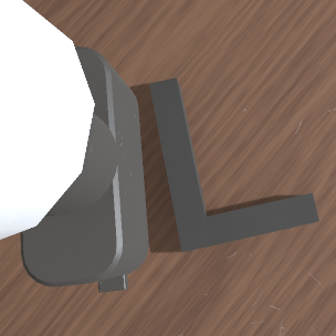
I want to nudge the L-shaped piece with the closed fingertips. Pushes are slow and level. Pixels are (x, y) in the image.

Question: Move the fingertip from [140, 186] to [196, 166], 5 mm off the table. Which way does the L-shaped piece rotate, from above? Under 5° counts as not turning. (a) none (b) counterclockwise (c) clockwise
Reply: c

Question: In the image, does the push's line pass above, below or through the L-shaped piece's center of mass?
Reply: Above it

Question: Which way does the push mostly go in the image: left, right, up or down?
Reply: right
